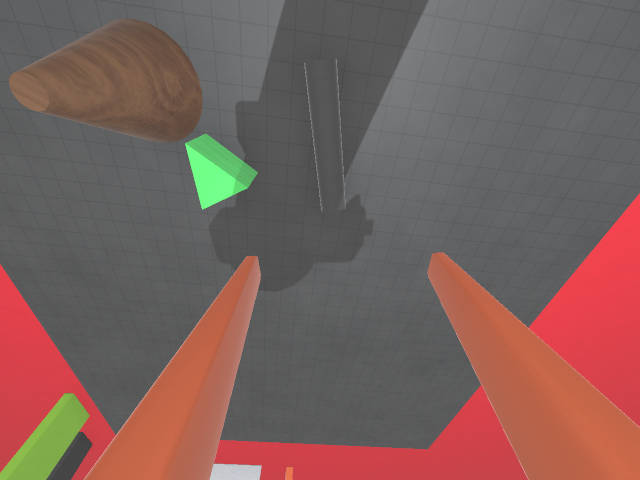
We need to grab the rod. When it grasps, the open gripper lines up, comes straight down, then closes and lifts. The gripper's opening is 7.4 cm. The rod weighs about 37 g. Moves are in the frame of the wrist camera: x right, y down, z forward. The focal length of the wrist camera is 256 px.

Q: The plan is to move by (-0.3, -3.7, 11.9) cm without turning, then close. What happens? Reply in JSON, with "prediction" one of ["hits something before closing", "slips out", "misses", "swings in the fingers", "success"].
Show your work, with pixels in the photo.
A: Open fingertips: (286, 211) and (369, 209)
Their height above the table: 1.1 cm
Way in: clear.
The fingers overlap it by 1.1 cm from their tips.
Width at the pads: 2.1 cm
Once gripped, the pads press on it about 5° from head-on.
Weight: about 37 g
Center of mass: (327, 145), 5.3 cm horizontally from the middle of where it's gripped
The pads can hold that.
Answer: {"prediction": "success"}
